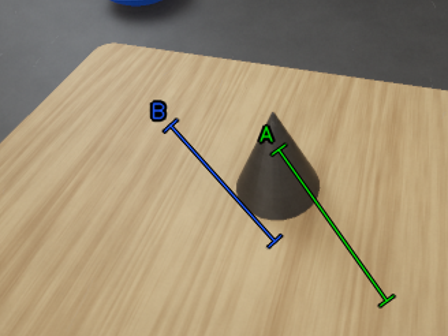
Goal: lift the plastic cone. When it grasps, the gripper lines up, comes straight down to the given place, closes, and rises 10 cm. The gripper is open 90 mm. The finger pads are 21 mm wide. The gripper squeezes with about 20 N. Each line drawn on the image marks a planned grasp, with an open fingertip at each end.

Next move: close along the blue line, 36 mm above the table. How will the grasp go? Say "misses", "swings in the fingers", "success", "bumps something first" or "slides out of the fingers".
misses
